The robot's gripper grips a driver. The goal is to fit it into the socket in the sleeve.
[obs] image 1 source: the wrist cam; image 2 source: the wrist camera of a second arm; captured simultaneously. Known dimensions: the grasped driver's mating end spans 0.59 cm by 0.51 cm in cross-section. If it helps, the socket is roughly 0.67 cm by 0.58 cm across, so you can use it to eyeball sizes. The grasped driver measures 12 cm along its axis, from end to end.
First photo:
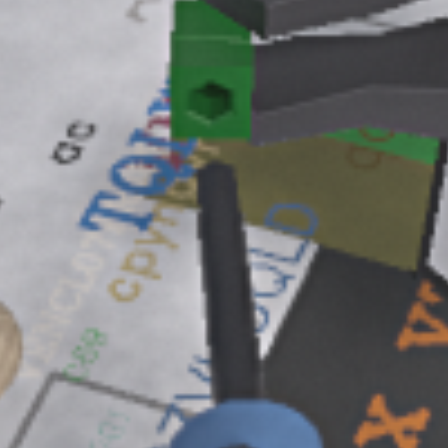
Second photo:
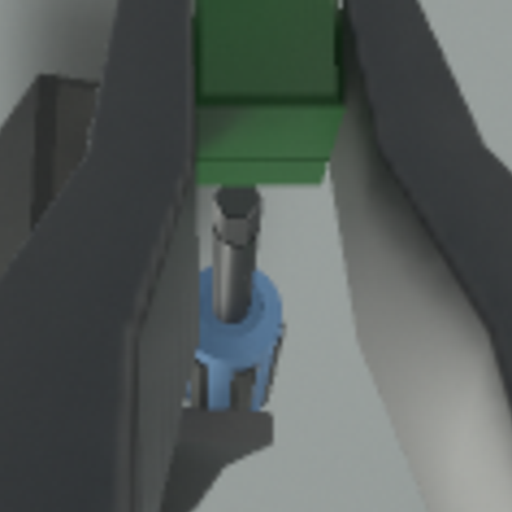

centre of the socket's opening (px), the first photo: [210, 103]
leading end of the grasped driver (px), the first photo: [215, 176]
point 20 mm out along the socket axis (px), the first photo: [208, 177]
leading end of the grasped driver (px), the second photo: [238, 197]
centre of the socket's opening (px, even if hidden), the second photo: [257, 130]
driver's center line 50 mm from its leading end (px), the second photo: [231, 306]
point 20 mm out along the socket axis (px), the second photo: [250, 185]
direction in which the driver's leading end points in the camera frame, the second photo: [0.00, -0.39, -0.92]
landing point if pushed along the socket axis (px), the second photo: [243, 138]
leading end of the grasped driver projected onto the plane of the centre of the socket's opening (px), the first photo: [216, 95]

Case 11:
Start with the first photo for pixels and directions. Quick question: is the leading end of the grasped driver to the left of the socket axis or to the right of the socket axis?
right

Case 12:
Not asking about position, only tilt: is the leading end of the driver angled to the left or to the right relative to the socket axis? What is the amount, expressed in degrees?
left, 4°

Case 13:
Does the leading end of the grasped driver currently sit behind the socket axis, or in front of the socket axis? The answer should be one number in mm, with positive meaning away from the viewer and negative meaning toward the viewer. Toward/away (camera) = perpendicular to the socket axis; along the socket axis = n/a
-1.4

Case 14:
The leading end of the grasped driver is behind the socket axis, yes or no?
no

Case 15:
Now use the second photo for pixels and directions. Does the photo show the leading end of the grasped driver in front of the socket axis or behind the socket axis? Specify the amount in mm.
in front, 1.0 mm

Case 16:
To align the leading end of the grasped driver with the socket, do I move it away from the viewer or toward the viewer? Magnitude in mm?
away, 1.0 mm
